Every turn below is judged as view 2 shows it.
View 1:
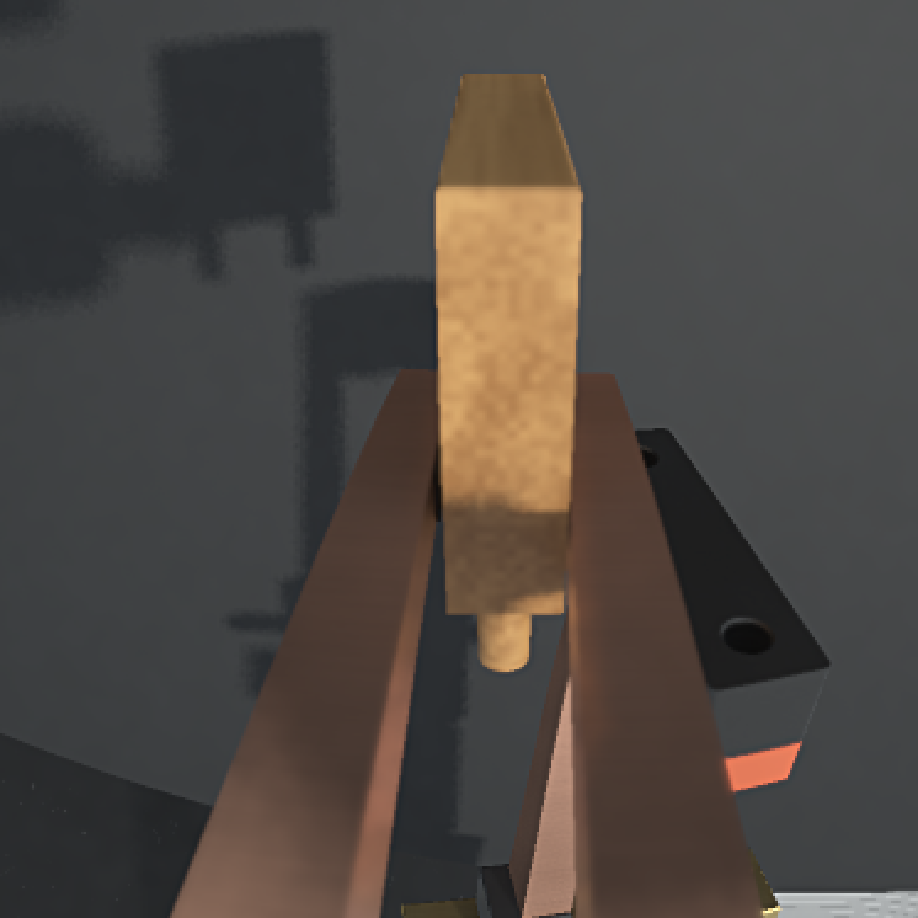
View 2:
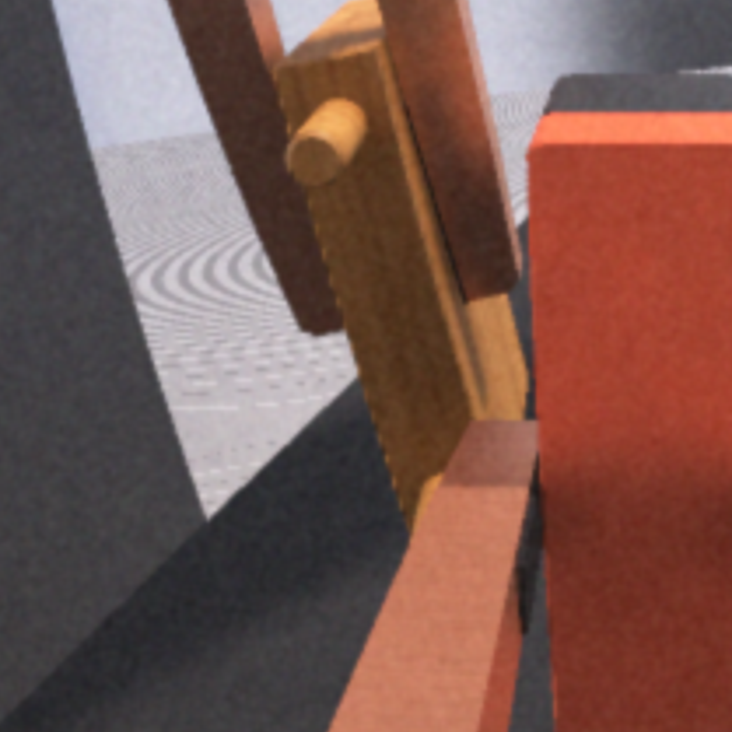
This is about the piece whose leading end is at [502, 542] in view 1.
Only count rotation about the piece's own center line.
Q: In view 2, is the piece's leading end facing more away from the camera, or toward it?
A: toward
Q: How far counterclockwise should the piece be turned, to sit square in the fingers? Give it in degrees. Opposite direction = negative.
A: 2
